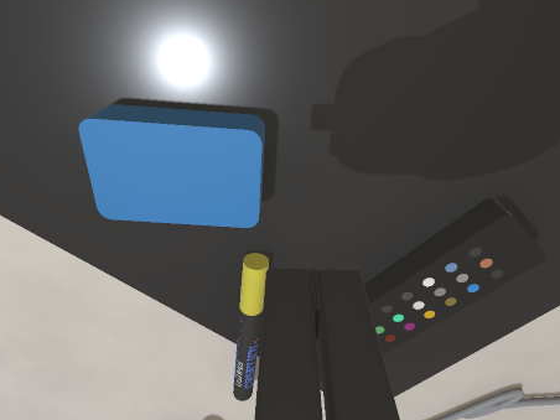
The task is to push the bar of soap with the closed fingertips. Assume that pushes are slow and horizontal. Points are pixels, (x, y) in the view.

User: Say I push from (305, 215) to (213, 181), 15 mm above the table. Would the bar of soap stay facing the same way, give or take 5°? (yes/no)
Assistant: yes
